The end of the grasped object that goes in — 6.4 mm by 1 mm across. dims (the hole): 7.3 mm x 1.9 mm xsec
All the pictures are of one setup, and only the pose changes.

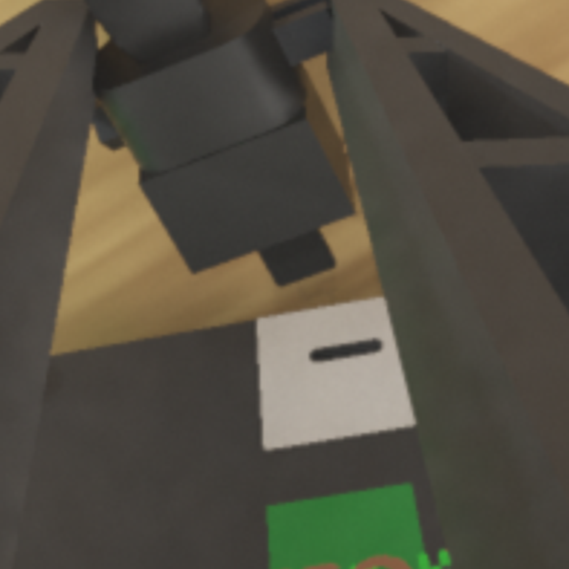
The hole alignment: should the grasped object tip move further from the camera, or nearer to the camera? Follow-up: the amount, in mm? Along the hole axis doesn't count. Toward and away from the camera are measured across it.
nearer, 2.0 mm

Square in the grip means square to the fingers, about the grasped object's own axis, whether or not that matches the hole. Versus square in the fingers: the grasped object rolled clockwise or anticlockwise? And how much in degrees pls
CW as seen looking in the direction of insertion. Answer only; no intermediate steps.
clockwise, 1 degree

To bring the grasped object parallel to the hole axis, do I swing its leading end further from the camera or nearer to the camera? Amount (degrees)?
0 degrees

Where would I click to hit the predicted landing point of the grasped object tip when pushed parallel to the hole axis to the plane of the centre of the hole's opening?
(323, 340)

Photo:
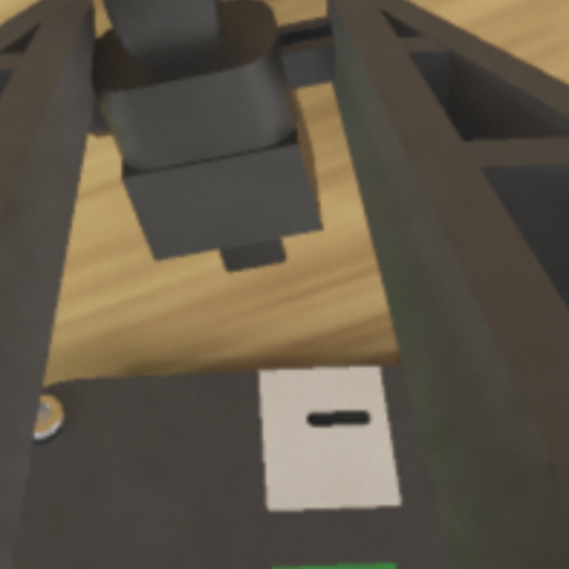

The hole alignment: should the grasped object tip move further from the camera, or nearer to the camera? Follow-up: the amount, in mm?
further, 1.3 mm

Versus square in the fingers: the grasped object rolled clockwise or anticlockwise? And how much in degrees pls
0 degrees

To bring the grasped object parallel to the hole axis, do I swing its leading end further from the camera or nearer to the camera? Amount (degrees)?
0 degrees

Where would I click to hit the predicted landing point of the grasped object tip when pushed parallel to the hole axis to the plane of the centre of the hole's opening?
(260, 425)

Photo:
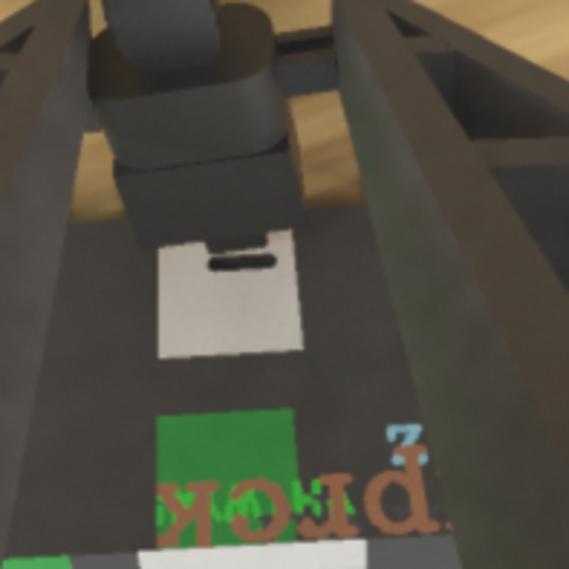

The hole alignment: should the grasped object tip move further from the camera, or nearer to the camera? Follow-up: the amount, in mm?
0.0 mm

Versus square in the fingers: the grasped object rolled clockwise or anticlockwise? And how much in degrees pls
0 degrees

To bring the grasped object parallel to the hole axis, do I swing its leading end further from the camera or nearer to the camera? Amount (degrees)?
nearer, 1 degree

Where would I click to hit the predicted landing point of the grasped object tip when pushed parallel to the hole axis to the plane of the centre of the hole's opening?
(239, 262)

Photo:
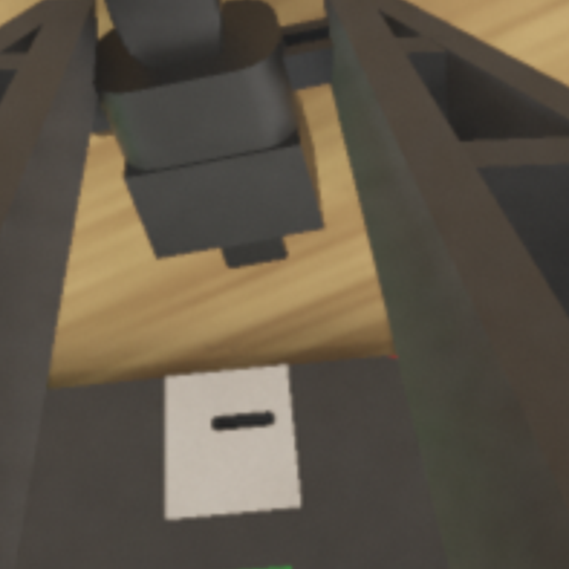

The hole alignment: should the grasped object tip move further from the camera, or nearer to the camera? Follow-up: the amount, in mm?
nearer, 0.9 mm

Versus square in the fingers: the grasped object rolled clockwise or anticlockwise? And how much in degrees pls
0 degrees

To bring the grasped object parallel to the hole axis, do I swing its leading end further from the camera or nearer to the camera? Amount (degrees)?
further, 1 degree

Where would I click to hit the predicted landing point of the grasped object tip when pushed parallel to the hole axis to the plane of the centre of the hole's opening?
(277, 407)

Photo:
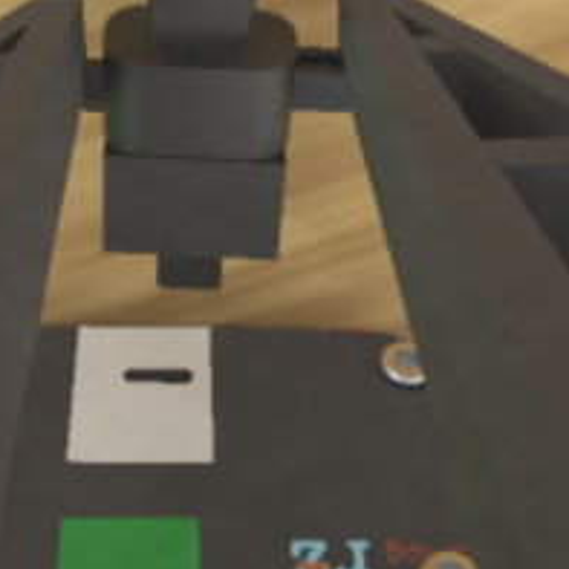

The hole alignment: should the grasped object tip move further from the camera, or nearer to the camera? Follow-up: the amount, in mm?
further, 0.7 mm

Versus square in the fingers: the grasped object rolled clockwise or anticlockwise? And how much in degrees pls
clockwise, 2 degrees

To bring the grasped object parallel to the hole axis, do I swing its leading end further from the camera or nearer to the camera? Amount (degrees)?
0 degrees

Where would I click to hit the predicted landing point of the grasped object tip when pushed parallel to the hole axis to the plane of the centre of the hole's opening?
(185, 382)

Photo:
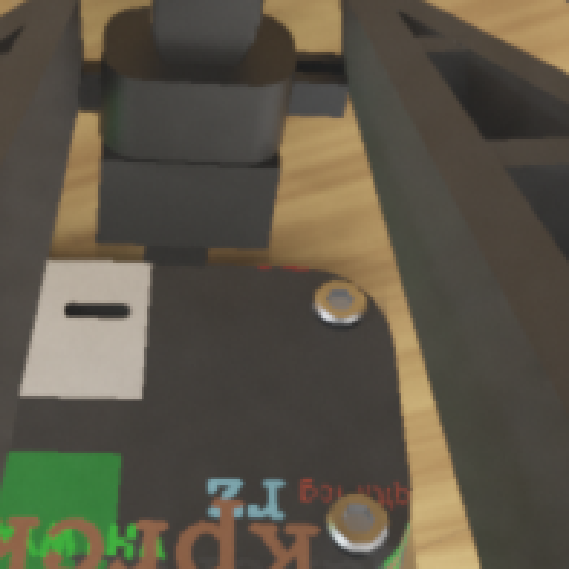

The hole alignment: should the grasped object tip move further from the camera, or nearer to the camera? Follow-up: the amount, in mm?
further, 2.6 mm

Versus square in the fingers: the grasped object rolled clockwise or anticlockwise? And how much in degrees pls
0 degrees

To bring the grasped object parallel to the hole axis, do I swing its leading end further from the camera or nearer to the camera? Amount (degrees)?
nearer, 1 degree

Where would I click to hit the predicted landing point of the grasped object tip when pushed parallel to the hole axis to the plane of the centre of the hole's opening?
(175, 326)

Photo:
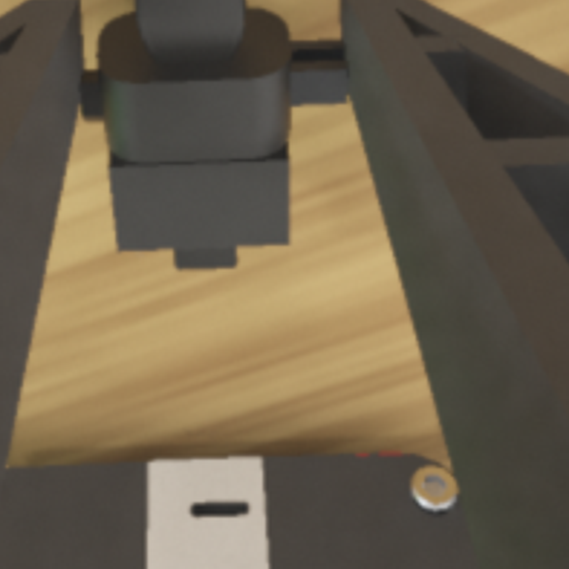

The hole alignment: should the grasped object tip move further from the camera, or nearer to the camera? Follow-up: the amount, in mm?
0.0 mm

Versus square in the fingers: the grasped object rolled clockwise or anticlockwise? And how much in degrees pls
0 degrees

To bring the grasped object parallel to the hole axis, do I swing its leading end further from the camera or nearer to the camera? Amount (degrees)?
0 degrees

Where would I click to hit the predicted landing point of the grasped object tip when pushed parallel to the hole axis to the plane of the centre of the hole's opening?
(219, 509)

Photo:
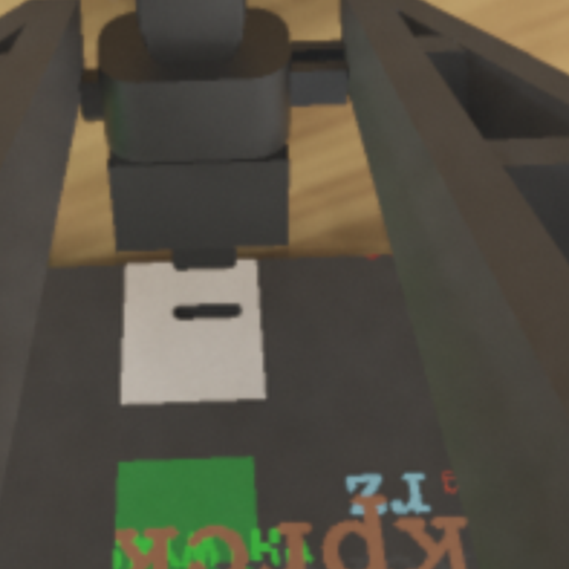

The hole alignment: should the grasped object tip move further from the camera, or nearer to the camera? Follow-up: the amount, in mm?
0.0 mm

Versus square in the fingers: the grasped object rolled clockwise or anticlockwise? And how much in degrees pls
0 degrees

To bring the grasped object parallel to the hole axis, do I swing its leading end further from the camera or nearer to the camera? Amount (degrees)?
0 degrees

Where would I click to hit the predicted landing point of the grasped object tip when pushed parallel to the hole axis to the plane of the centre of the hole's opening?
(207, 311)
